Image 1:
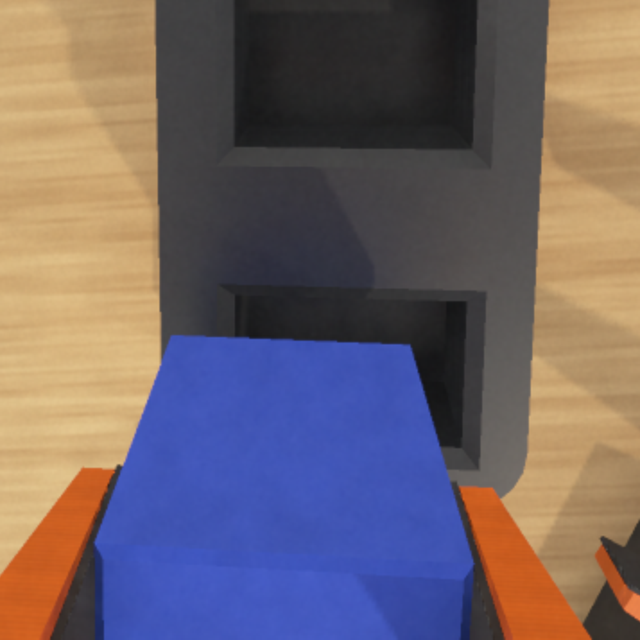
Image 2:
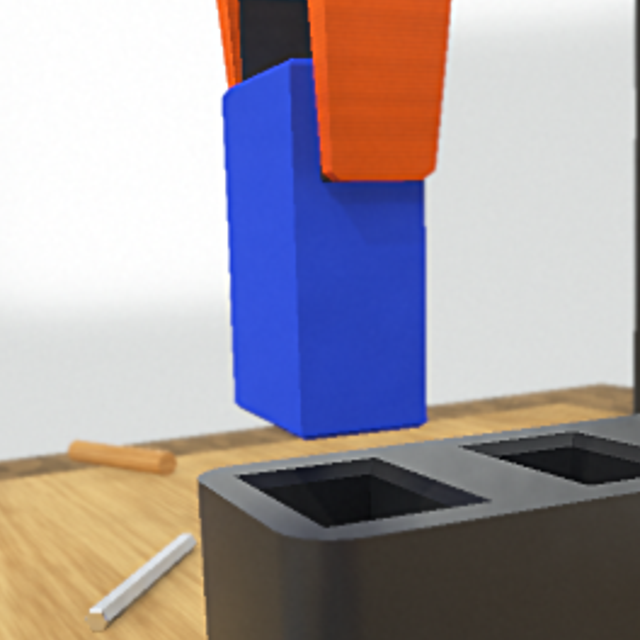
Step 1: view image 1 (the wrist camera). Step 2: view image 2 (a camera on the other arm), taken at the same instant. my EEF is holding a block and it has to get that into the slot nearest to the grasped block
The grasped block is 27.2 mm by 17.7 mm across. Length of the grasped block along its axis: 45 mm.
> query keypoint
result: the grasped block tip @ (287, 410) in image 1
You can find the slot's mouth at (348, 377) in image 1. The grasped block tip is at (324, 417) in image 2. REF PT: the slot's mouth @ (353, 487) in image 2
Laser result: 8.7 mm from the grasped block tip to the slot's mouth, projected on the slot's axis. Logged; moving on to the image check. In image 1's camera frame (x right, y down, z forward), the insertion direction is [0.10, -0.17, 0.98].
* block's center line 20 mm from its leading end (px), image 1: (284, 496)
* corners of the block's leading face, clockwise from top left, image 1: (179, 339), (401, 348), (395, 480), (177, 469)
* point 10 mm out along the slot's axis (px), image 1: (349, 411)
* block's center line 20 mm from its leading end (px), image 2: (320, 273)
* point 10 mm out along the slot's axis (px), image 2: (351, 414)
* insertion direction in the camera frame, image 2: [0.04, 0.98, 0.17]
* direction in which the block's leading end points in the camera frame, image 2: [0.03, 0.98, 0.20]
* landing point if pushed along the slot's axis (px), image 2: (327, 478)
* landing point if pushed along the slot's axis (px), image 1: (291, 381)
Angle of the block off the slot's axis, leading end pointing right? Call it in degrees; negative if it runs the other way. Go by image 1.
-2
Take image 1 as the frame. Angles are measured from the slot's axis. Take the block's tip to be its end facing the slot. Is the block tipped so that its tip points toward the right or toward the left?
Its tip points toward the left.
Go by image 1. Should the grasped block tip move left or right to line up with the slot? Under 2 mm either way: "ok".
right
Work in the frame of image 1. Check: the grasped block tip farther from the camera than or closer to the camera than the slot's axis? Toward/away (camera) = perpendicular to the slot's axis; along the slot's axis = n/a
farther
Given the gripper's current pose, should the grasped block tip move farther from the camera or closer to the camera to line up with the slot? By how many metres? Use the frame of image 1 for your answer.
0.001 m closer
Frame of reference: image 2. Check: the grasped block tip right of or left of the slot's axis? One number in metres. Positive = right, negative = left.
-0.004
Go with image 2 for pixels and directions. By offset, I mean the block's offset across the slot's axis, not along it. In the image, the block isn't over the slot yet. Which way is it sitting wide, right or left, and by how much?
Left, 4 mm
